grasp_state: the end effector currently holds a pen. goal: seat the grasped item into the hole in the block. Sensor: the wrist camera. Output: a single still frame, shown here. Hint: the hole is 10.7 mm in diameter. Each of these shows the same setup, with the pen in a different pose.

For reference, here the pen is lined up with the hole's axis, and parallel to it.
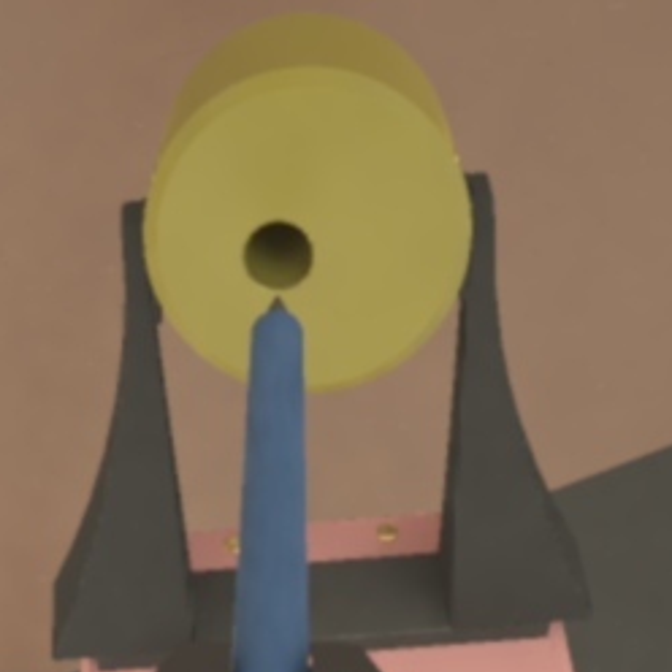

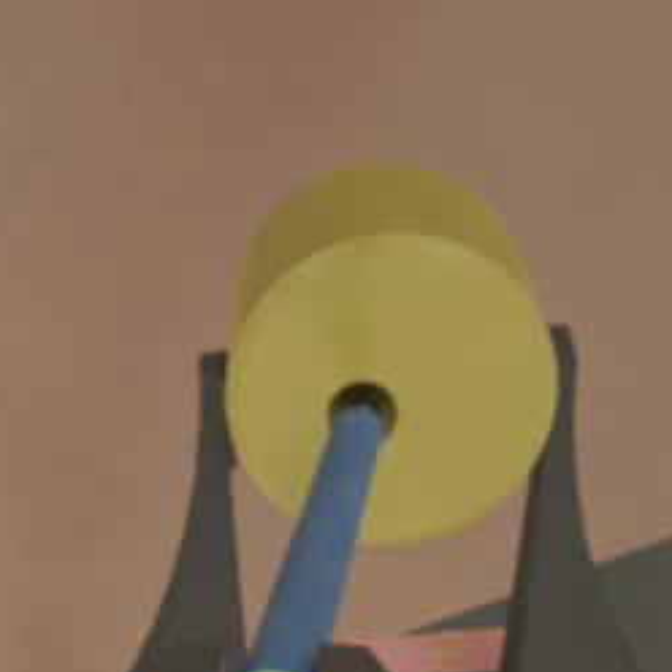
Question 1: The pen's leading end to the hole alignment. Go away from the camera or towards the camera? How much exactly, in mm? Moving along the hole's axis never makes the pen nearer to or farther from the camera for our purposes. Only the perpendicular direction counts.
away, 3.1 mm

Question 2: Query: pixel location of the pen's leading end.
[365, 406]

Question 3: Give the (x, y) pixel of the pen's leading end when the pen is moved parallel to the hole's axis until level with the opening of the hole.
[364, 396]

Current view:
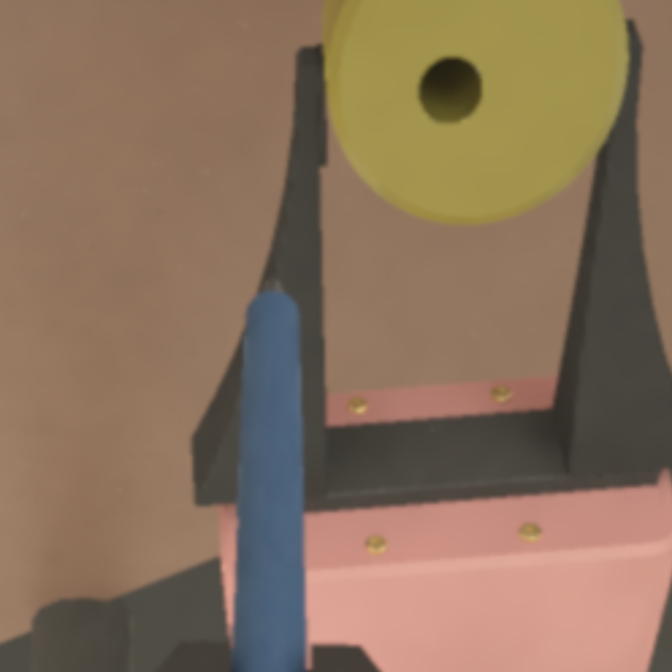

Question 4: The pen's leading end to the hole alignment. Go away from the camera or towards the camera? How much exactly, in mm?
towards, 5.7 mm

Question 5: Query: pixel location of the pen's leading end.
[272, 277]

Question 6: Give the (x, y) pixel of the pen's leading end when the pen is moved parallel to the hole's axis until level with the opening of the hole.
[274, 159]

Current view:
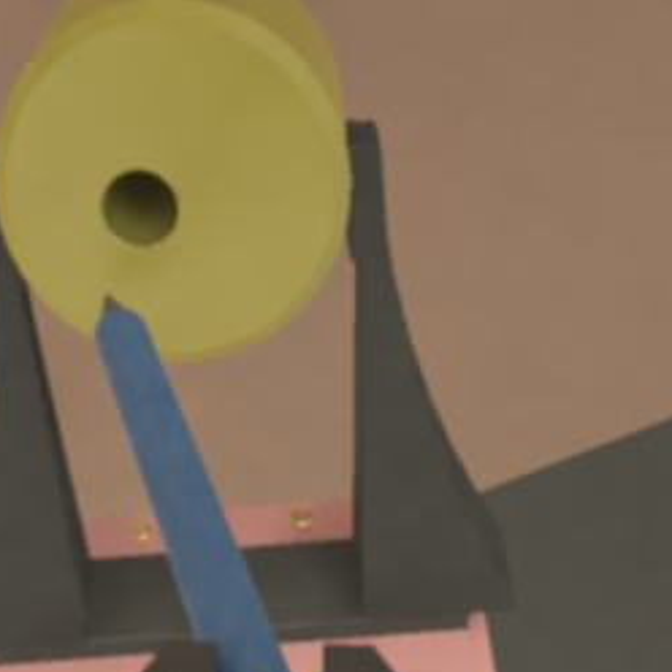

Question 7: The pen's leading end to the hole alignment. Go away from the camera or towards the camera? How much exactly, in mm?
towards, 12.1 mm

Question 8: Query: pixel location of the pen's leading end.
[107, 296]

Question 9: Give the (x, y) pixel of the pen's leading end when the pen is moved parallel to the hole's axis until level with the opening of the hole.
[109, 287]

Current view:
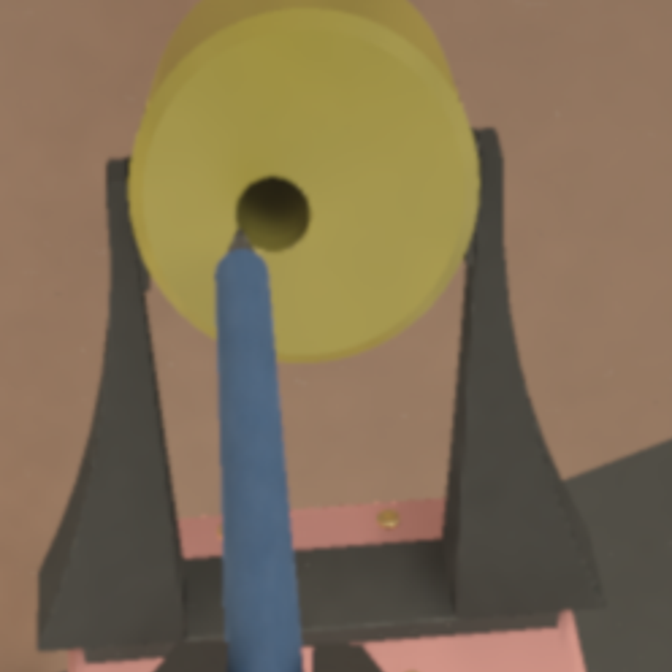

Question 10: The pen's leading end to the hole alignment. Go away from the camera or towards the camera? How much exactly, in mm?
towards, 0.4 mm

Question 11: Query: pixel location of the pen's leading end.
[239, 230]

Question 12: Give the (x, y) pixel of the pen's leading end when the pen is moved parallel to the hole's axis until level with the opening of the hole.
[240, 216]
